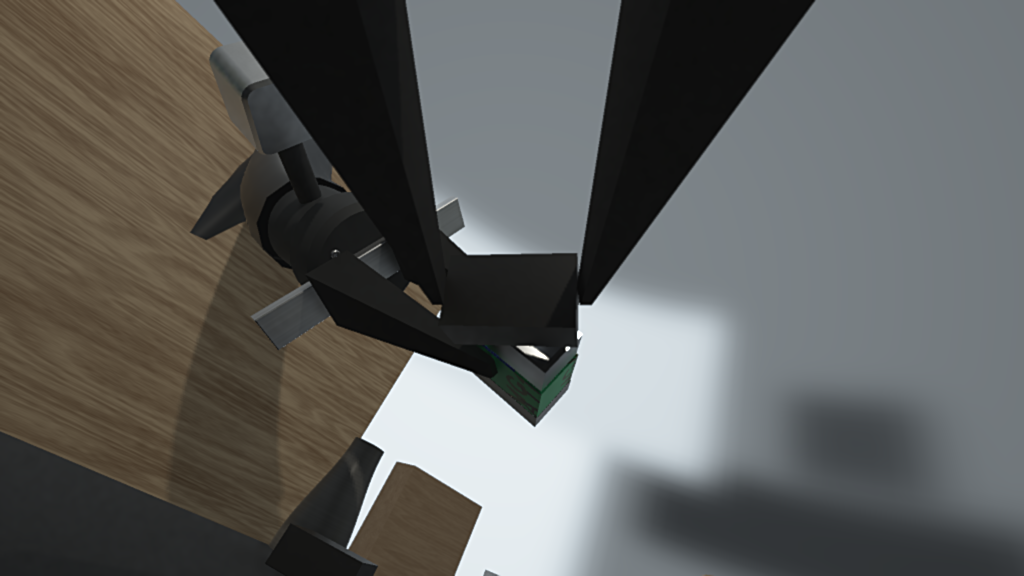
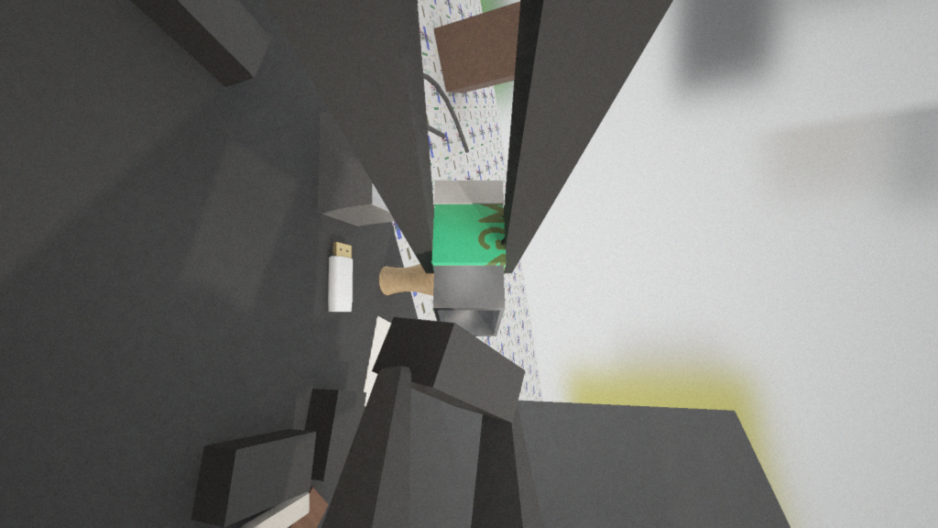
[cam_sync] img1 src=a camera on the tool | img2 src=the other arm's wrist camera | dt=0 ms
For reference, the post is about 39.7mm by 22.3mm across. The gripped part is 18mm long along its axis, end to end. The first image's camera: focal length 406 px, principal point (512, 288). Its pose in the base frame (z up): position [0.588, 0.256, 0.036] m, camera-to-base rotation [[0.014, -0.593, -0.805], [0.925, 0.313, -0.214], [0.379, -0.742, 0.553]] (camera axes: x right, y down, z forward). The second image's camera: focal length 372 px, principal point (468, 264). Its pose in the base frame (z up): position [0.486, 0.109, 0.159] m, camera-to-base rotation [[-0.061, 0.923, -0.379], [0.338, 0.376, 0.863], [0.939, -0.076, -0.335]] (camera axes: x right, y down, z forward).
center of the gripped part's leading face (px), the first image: (517, 311)
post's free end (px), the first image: (523, 322)
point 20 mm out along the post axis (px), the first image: (526, 288)
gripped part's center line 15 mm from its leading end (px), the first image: (510, 293)
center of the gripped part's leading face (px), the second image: (463, 344)
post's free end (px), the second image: (468, 324)
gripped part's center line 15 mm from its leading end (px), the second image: (449, 388)
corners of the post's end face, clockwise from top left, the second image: (432, 307), (505, 307), (496, 336), (441, 336)
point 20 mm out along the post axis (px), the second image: (468, 383)
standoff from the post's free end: 7.5 mm
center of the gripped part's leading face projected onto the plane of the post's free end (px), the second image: (463, 323)
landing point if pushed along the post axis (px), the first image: (516, 323)
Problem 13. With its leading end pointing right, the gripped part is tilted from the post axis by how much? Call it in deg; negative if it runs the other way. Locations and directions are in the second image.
17
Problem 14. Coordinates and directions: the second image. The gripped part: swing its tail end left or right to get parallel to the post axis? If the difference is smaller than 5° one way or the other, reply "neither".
right
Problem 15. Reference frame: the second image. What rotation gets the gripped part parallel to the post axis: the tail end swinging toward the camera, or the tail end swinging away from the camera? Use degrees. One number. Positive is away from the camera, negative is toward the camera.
1
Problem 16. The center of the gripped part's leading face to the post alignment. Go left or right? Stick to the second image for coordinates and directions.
right
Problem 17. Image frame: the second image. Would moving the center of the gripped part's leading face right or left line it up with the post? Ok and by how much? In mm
right, 2.1 mm
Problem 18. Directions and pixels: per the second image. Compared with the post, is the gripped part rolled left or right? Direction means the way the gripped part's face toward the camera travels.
left
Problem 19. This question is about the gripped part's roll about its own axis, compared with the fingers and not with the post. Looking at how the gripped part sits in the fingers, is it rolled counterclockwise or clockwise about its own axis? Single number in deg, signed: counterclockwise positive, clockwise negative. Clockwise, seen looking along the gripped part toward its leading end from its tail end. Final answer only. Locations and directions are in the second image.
-5
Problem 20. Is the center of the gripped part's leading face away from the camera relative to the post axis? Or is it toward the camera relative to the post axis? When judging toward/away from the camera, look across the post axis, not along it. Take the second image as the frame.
toward
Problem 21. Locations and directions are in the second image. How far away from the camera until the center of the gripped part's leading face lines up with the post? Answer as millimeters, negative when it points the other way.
1.4
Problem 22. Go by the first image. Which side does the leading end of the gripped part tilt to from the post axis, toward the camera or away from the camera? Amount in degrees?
away, 13°
